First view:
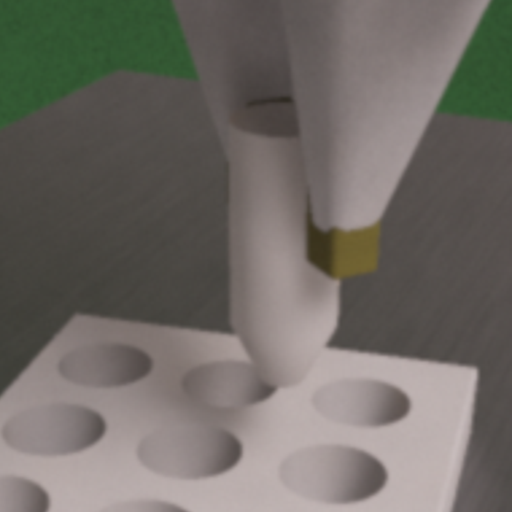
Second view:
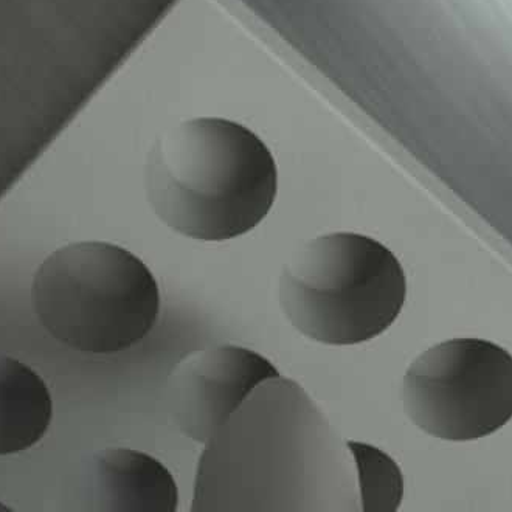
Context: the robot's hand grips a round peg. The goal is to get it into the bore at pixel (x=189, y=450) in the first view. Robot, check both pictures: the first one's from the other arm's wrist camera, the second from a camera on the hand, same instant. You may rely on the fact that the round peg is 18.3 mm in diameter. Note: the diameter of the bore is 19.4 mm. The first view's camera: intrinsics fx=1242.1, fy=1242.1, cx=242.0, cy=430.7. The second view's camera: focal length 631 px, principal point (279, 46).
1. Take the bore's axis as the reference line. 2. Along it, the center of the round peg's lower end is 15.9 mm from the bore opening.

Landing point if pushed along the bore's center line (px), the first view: (280, 453)
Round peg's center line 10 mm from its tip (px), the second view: (277, 471)
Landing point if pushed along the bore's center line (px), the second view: (278, 320)
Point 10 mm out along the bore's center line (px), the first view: (189, 402)
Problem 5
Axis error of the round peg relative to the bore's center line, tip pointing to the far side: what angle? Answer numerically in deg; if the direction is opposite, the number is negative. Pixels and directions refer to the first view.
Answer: 0
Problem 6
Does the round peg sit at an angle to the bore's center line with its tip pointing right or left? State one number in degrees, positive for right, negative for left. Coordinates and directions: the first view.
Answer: 1
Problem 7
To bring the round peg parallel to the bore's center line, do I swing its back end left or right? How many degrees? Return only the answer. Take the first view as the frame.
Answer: Right, 1 degree
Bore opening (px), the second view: (225, 397)
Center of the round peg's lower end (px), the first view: (282, 376)
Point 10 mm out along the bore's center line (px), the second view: (220, 451)
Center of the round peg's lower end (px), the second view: (277, 401)
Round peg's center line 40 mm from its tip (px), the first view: (286, 155)
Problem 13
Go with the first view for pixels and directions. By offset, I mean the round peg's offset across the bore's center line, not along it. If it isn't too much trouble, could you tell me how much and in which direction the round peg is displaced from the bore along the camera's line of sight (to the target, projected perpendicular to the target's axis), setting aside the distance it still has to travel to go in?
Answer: 0.9 mm toward the camera
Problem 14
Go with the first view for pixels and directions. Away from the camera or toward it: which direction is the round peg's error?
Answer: Toward the camera.
